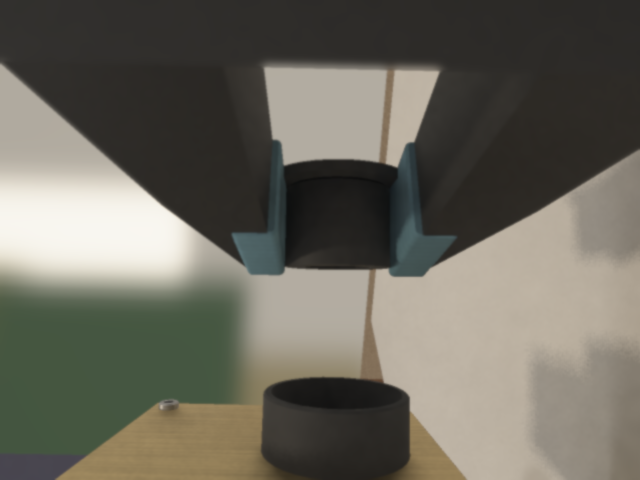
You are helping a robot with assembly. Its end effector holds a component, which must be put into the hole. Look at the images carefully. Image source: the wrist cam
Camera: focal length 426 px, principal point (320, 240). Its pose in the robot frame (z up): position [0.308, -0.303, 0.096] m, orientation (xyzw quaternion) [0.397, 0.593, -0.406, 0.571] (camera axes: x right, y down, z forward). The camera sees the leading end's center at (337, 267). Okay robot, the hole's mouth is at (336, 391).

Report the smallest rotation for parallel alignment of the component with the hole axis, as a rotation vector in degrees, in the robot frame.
[0, -1, 0]

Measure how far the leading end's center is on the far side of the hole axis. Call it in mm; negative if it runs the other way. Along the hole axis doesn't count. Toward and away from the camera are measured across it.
5

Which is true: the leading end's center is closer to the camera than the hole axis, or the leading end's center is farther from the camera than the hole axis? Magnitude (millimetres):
5 mm farther

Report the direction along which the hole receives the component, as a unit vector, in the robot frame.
[0.89, 0.46, 0.00]

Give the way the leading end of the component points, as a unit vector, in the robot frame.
[0.89, 0.46, -0.01]

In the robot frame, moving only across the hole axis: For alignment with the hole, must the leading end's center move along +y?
Yes

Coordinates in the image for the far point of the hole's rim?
(336, 377)

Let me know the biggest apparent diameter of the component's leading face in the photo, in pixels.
105

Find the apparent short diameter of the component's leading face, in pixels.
6

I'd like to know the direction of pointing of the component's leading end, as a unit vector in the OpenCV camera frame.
[-0.01, 0.99, -0.12]

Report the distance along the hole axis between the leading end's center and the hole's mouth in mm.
24 mm

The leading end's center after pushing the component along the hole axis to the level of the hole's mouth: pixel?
(334, 385)

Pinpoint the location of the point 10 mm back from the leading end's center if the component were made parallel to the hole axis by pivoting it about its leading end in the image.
(338, 220)

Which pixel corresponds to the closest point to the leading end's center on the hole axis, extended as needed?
(338, 266)
